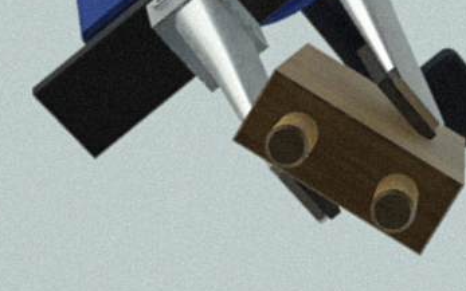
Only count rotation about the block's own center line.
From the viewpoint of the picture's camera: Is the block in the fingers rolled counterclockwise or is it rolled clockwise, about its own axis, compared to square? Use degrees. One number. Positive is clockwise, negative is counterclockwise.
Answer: -19
